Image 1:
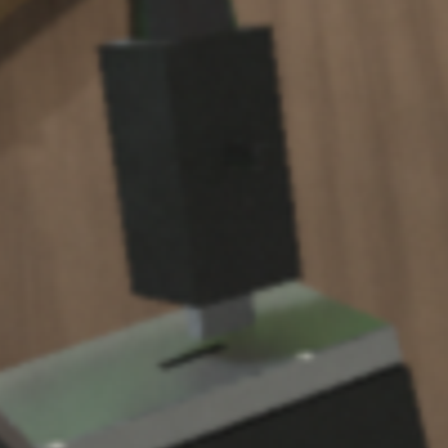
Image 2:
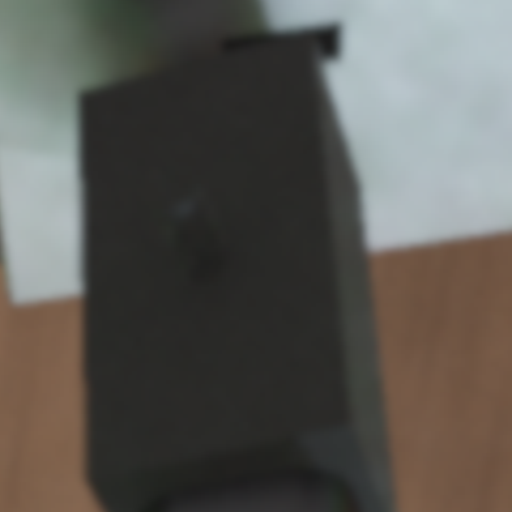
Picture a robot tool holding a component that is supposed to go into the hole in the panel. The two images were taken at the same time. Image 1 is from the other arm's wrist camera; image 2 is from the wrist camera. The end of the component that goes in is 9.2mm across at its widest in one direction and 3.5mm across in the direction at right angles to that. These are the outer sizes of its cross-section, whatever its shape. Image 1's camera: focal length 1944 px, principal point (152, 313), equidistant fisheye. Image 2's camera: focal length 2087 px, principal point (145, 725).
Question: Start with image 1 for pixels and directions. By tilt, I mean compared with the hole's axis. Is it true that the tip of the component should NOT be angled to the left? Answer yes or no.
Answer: yes
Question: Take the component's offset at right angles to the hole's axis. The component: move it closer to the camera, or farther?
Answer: Closer
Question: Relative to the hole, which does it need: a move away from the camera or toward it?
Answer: toward
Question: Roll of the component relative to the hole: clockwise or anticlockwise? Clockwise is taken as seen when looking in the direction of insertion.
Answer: Anticlockwise
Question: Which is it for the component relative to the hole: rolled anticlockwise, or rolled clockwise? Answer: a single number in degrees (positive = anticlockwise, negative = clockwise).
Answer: 15
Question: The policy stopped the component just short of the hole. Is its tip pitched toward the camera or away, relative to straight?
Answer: Its tip is pitched toward the camera.
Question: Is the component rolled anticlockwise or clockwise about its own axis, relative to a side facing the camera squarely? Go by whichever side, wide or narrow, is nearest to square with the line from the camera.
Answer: Anticlockwise
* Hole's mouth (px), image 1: (192, 356)
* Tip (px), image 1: (222, 331)
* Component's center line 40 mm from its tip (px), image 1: (185, 49)
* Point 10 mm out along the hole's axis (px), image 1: (174, 289)
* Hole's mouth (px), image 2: (282, 49)
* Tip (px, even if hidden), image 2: (218, 80)
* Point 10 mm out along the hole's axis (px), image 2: (307, 140)
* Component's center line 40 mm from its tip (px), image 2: (247, 498)
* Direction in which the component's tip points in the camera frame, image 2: [-0.03, -0.87, 0.49]
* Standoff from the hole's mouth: 2 mm
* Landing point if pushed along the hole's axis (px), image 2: (214, 63)
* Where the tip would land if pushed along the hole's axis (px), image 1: (225, 343)
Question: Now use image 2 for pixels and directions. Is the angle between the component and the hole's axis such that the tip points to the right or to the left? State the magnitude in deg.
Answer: Right, 7°
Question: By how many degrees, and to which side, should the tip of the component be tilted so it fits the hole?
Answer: 7° to the left
